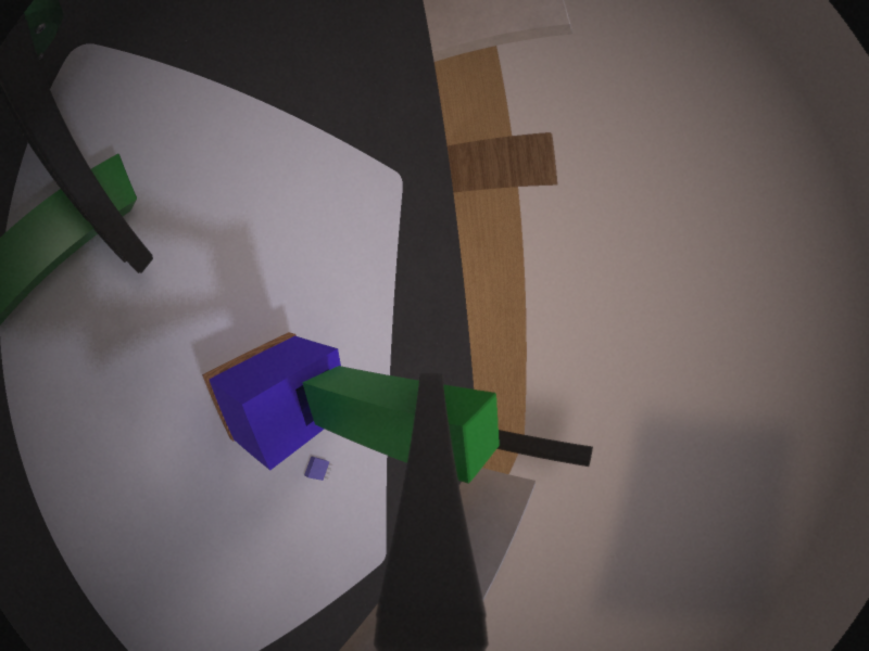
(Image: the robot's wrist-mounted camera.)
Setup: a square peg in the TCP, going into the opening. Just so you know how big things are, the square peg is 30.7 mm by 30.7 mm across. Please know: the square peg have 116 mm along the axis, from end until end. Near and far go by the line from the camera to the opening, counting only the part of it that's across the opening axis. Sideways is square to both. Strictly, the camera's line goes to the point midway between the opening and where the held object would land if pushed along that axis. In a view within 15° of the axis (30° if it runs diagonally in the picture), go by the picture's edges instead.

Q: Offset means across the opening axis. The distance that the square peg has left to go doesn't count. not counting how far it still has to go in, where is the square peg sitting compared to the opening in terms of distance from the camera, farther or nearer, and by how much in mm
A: nearer, 4.6 mm

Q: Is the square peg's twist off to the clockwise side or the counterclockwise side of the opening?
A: clockwise

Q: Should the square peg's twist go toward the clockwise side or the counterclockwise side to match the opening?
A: counterclockwise

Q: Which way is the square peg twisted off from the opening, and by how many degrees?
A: Clockwise, 4.0°

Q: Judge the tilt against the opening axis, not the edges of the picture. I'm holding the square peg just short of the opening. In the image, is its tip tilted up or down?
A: Down

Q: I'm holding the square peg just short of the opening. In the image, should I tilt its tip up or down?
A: Up

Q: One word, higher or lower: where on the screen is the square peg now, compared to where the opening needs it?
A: higher

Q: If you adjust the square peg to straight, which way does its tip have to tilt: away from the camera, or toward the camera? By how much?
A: Toward the camera, 10.0 degrees

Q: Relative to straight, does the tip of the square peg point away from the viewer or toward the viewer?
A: away

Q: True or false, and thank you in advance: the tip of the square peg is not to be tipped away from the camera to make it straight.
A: True
